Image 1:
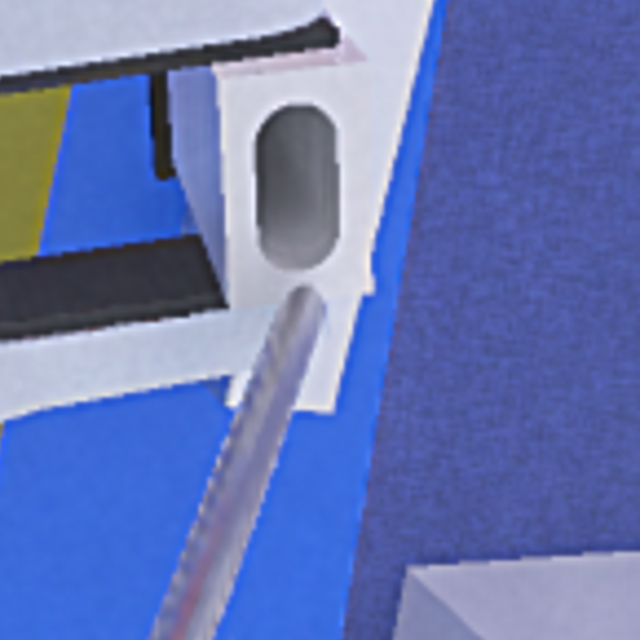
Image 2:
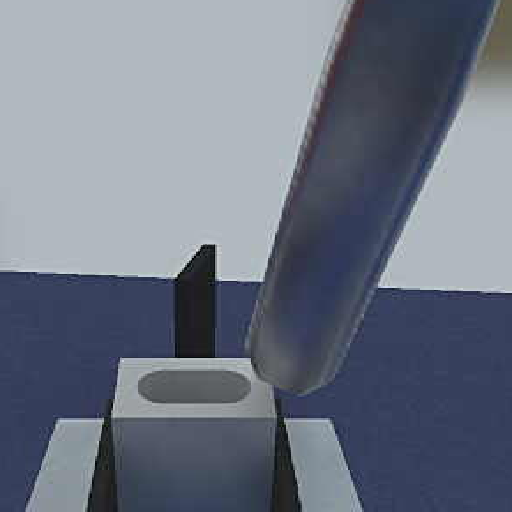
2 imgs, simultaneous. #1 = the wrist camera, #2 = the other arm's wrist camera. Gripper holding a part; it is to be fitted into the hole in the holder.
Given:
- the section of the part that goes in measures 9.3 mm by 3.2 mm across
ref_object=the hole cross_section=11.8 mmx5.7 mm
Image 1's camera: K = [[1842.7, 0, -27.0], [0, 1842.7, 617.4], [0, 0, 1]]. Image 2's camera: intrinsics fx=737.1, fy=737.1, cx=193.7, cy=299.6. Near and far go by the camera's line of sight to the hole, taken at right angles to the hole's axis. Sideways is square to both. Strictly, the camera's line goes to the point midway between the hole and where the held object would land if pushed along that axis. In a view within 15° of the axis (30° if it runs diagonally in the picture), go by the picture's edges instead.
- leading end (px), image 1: (297, 317)
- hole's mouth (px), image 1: (297, 189)
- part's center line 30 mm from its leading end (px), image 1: (206, 567)
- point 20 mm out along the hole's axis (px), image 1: (354, 291)
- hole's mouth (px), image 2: (194, 386)
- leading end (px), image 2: (281, 381)
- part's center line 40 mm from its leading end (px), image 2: (416, 16)
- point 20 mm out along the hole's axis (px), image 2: (194, 206)
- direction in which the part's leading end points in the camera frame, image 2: [-0.11, 0.64, 0.76]
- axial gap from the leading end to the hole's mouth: 0.9 mm
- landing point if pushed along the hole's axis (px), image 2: (280, 388)
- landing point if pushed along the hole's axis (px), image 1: (295, 313)
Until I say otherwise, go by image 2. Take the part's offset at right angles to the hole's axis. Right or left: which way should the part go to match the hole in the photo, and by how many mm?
Left, 8.9 mm
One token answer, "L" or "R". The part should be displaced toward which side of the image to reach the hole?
L
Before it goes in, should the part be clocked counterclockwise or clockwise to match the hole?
counterclockwise
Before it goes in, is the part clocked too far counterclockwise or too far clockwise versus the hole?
clockwise
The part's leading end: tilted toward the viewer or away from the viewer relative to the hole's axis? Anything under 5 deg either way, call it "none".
away
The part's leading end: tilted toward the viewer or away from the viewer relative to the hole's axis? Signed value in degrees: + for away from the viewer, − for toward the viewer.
19
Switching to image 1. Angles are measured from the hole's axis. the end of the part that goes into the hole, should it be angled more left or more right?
left
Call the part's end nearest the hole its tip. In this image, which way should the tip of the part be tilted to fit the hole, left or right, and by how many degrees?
Left, 21 degrees
